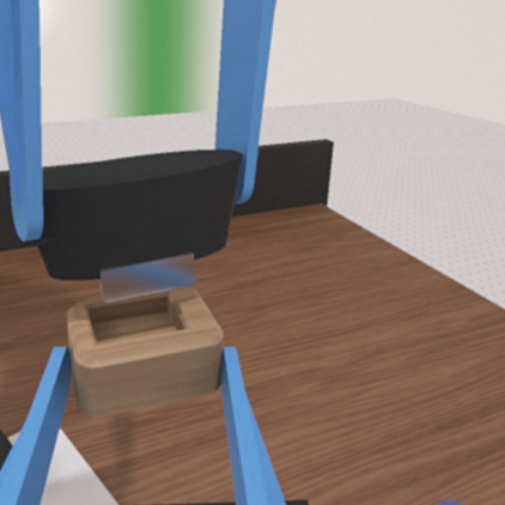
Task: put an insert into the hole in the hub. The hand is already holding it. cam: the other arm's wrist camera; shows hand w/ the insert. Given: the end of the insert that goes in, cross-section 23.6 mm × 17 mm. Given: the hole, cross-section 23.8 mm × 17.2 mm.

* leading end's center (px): (142, 278)
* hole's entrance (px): (135, 316)
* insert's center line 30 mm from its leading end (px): (134, 171)
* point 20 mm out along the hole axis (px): (133, 250)
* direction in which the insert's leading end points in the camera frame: [0.06, 0.95, 0.30]
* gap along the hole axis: 12 mm
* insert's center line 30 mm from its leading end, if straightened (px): (141, 170)
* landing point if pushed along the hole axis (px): (143, 318)
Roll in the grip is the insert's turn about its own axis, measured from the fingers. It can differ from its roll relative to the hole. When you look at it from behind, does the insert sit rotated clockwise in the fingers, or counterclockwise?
clockwise
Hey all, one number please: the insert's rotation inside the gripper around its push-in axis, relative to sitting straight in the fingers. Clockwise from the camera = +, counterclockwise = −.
14°
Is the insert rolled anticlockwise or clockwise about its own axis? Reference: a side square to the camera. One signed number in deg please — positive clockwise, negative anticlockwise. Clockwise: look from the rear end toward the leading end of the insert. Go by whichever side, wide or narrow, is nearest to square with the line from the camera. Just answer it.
-11
